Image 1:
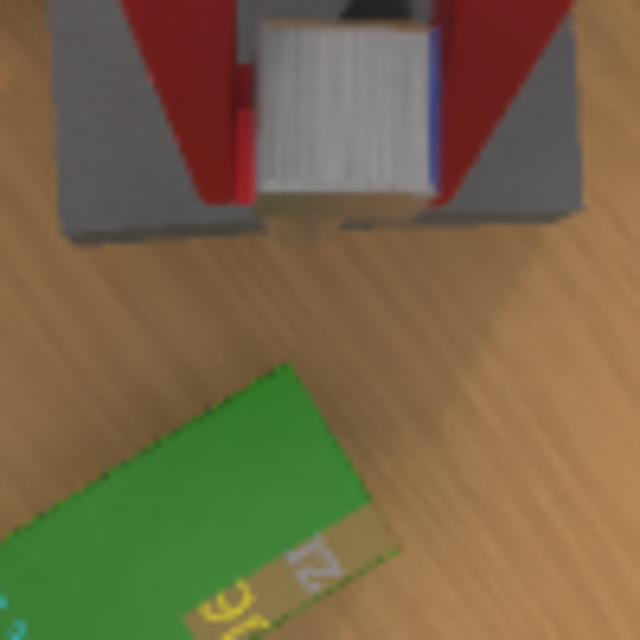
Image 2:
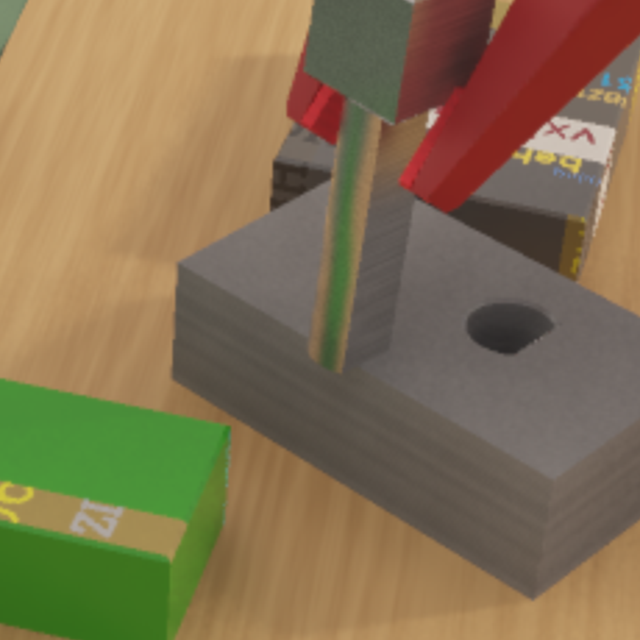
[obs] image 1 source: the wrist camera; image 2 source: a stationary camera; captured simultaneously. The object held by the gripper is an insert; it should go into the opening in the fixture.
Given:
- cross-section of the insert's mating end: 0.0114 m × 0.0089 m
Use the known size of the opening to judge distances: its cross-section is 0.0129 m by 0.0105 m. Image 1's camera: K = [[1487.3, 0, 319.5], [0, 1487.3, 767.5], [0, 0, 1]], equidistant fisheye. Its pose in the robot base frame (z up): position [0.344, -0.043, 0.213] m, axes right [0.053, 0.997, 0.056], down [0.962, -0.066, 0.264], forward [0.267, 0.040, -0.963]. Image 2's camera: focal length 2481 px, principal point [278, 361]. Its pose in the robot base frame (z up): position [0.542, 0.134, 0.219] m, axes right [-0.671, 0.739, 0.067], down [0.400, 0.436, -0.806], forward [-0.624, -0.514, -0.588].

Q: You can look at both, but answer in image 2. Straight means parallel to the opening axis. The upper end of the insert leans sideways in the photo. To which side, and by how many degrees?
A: Right, 2.6°

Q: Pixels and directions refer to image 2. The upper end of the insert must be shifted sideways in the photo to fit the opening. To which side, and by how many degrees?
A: Left, 2.6°

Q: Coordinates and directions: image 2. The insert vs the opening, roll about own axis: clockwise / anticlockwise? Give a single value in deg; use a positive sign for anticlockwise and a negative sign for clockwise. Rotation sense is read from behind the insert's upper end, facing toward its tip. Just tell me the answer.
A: -3.3

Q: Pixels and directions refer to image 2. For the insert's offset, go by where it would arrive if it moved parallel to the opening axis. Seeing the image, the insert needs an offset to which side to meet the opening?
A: The right

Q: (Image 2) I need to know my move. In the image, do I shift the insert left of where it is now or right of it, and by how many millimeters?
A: Right of it, 22 mm

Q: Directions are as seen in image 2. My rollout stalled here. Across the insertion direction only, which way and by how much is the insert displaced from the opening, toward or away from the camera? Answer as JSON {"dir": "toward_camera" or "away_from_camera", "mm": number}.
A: {"dir": "toward_camera", "mm": 11}

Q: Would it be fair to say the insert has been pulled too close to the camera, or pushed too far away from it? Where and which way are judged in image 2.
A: pulled

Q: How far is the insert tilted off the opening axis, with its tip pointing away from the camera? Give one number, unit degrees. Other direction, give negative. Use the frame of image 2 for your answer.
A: -1.4
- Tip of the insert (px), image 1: [304, 206]
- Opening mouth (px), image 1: [383, 38]
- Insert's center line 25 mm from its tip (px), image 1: [319, 171]
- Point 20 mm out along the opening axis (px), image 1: [400, 1]
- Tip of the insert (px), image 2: [348, 350]
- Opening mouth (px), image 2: [512, 326]
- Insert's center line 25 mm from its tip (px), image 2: [373, 194]
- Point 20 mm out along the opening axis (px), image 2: [530, 205]
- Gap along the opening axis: 0.000 m
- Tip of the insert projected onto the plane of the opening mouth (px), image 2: [348, 353]
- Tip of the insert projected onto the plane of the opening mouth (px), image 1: [304, 206]

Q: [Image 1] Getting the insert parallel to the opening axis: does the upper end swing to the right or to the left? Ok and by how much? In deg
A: Left, 1.2°
